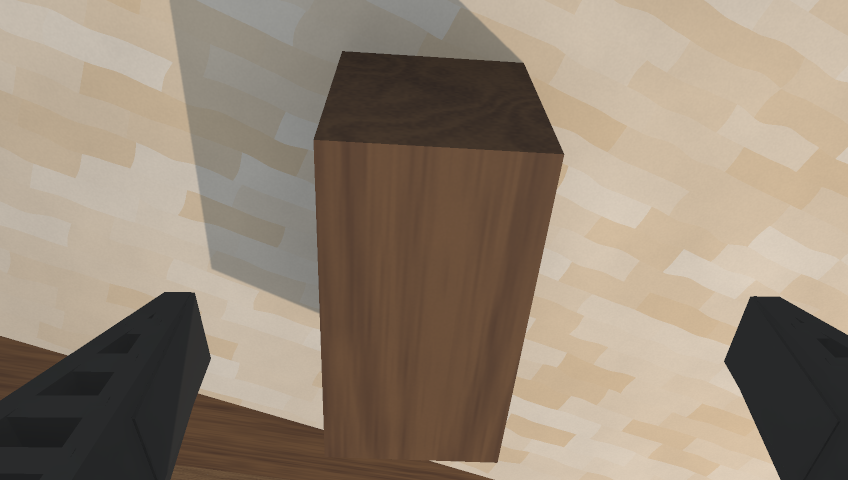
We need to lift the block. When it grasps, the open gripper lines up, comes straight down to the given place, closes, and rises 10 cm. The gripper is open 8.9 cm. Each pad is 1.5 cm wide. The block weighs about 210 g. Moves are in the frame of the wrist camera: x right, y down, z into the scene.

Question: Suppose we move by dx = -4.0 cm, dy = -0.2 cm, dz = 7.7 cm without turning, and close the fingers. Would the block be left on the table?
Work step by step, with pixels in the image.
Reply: Open fingertips: (161, 280) and (468, 283)
Their height above the table: 3.8 cm
Way in: a finger hits the block at (473, 356).
Answer: Yes.

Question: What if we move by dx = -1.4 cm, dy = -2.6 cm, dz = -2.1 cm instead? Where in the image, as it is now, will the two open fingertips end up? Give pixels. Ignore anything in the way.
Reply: (40, 149) and (714, 156)

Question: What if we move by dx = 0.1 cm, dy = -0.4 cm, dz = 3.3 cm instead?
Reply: (261, 285) and (665, 288)
